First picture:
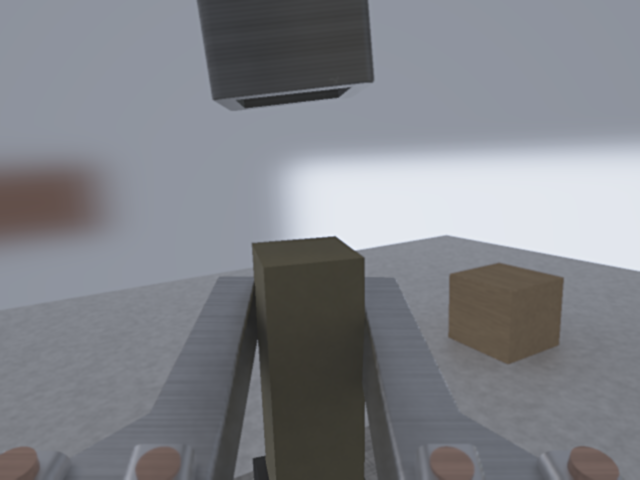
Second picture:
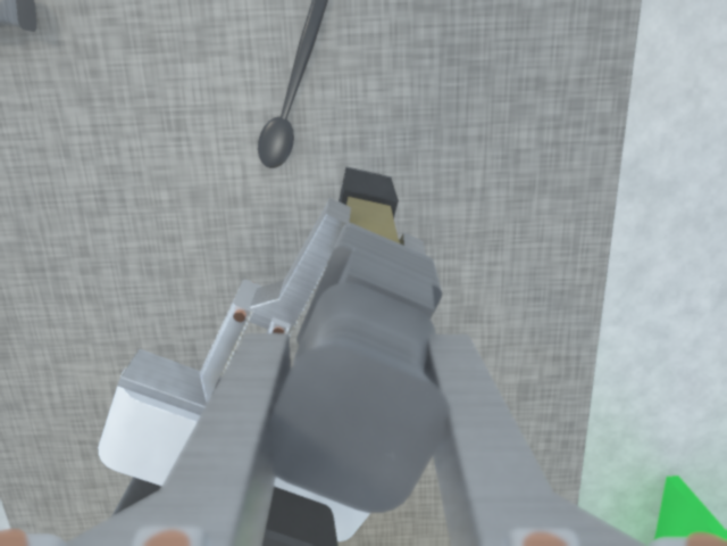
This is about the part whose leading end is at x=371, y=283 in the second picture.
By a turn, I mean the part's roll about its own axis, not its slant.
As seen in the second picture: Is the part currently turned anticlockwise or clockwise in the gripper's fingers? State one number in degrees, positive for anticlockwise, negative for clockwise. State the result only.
-23
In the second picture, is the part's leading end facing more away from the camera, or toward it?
Away
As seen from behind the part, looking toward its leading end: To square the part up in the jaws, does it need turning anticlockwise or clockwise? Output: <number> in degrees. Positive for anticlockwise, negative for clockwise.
23
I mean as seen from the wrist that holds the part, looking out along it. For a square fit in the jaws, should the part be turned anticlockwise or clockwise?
Anticlockwise
